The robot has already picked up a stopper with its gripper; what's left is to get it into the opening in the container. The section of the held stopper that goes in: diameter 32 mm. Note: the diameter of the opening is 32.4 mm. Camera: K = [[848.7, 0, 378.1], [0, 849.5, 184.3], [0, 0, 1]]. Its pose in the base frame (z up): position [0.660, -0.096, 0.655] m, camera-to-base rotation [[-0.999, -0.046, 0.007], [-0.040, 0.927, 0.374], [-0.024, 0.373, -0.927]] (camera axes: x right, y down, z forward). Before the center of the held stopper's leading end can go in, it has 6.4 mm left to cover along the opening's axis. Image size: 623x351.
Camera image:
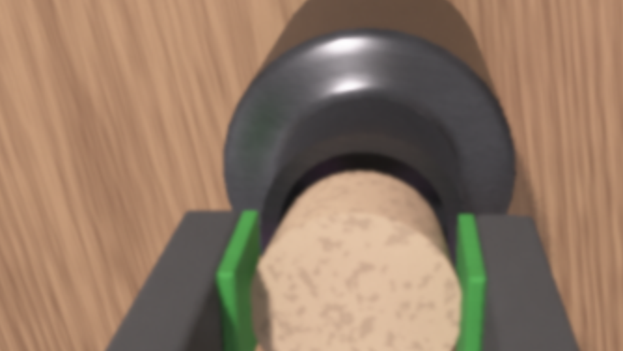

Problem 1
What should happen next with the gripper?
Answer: It's lined up and straight, so guide it straight in.

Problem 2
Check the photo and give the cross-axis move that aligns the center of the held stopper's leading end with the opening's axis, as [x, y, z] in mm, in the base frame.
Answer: [0.0, -0.1, 0.0]

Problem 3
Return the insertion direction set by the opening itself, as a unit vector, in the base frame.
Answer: [0.00, 0.00, -1.00]

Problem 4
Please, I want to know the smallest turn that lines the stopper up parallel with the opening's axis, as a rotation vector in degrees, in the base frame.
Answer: [0, 0, 0]

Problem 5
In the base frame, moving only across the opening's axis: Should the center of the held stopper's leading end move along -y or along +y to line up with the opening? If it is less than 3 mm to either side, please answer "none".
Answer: none

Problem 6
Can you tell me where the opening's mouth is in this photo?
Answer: (363, 231)

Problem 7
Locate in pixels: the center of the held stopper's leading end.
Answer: (361, 247)

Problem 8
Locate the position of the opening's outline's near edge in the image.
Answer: (370, 152)

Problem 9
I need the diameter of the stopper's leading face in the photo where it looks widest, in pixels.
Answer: 160 px

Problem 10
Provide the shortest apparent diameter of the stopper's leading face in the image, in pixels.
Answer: 143 px

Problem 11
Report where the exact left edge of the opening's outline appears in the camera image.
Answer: (278, 223)

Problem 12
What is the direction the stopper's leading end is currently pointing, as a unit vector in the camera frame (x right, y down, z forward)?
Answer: [0.03, -0.37, 0.93]

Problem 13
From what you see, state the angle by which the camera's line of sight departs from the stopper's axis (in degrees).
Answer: 26°

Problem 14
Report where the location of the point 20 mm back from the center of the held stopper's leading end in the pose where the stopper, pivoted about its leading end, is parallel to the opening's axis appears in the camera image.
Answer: (356, 301)

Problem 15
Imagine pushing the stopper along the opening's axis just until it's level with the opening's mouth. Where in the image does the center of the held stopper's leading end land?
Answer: (363, 232)
